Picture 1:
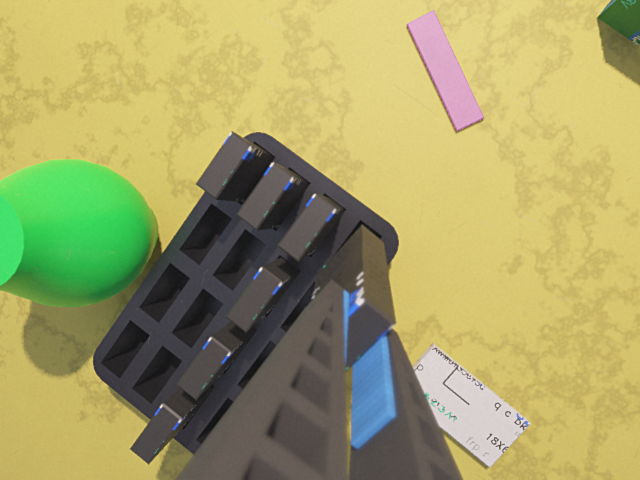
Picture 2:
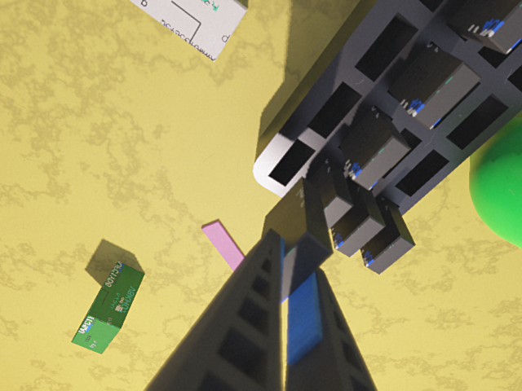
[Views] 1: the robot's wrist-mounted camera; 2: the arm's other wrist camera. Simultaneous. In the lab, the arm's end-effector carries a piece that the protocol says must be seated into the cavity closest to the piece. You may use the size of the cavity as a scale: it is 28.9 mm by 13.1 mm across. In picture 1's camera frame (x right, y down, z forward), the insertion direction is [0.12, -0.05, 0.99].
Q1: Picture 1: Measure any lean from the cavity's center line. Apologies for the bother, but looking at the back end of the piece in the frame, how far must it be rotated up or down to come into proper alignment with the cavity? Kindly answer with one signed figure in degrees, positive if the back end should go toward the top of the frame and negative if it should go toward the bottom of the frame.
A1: +15°

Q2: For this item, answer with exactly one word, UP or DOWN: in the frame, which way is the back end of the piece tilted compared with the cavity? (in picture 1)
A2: DOWN

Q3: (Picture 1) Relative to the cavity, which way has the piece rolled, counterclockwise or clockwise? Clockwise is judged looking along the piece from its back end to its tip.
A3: Clockwise

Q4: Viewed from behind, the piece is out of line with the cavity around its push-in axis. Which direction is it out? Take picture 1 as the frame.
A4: Clockwise

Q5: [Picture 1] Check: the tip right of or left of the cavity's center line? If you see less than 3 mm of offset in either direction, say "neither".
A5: neither

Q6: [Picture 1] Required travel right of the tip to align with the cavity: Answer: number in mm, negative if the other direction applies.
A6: -0.6

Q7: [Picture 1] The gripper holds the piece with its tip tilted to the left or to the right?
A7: The tip is tilted to the left.

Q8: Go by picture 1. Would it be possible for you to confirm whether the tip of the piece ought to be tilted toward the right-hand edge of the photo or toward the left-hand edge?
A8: It ought to be tilted toward the right-hand edge.

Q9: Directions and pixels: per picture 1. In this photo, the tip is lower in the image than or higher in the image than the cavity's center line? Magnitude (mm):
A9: Higher, 1.0 mm

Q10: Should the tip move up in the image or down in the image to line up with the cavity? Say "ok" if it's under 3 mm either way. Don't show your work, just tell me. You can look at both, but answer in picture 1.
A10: ok

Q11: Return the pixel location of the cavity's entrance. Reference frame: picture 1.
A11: [353, 252]

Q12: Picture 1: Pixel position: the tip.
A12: [350, 257]

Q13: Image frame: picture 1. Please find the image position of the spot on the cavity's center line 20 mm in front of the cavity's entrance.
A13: [351, 255]

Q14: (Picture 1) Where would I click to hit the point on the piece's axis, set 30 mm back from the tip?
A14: [348, 289]

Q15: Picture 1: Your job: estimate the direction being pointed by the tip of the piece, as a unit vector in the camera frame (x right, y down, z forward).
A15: [0.09, -0.31, 0.95]

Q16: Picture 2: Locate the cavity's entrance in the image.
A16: [291, 163]

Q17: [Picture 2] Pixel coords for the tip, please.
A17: [291, 203]

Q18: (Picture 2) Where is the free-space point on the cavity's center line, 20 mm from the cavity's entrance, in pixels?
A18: [292, 181]

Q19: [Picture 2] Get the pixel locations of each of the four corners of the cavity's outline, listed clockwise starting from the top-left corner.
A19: [297, 138], [316, 150], [285, 187], [267, 176]

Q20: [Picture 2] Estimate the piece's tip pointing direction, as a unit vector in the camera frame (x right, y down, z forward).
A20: [0.09, -0.31, 0.95]

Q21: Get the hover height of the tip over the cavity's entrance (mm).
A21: 38.5 mm

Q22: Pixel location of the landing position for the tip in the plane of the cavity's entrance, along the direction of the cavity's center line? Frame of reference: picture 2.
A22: [290, 165]

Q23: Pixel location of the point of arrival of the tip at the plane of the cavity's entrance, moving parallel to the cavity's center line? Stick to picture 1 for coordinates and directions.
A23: [354, 250]
